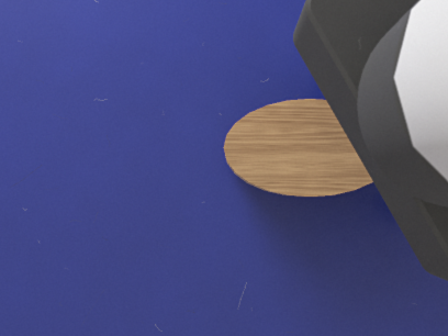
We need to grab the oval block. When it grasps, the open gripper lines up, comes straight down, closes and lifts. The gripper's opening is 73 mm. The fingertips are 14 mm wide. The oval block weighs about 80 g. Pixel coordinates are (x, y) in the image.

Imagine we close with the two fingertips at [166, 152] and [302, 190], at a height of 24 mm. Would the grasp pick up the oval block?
No
